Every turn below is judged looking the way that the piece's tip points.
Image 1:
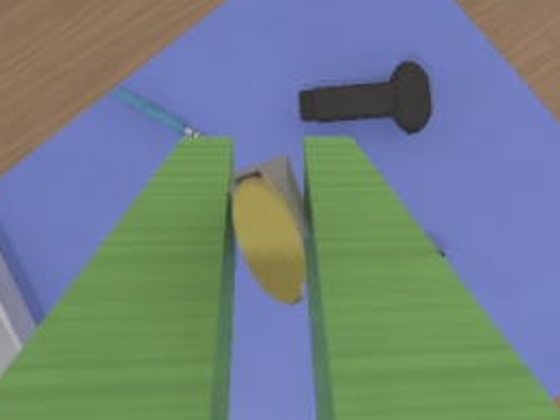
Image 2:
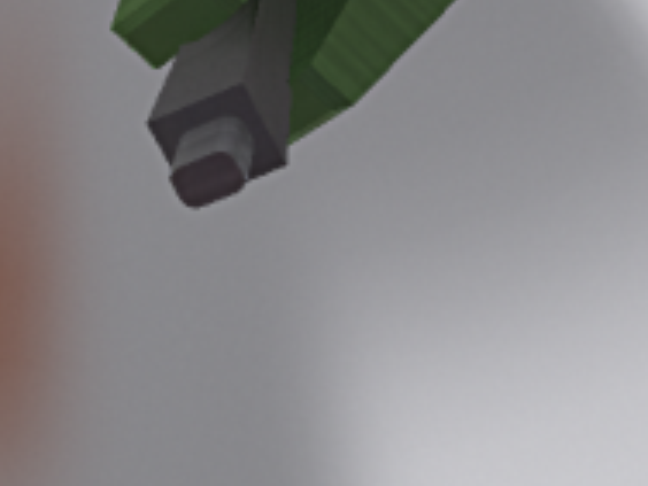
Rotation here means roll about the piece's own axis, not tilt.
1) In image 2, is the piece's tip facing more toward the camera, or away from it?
toward

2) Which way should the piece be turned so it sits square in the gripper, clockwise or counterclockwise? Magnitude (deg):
clockwise, 19 degrees
